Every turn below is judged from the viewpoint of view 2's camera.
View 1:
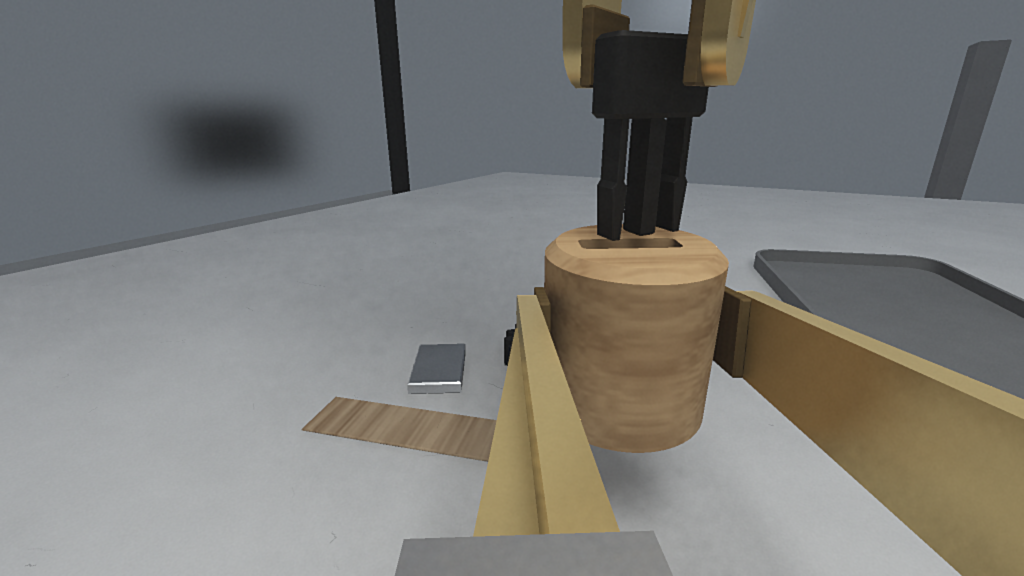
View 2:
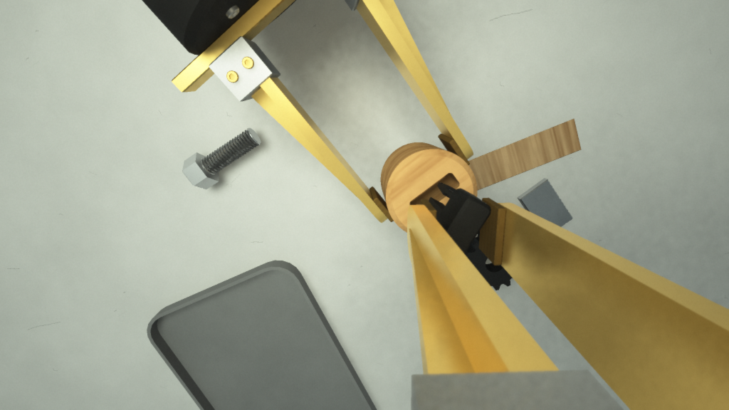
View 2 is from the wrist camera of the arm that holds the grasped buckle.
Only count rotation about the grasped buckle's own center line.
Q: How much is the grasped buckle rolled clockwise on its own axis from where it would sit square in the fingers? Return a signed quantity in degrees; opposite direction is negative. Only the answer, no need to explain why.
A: 29

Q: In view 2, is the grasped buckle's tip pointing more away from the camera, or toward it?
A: Away
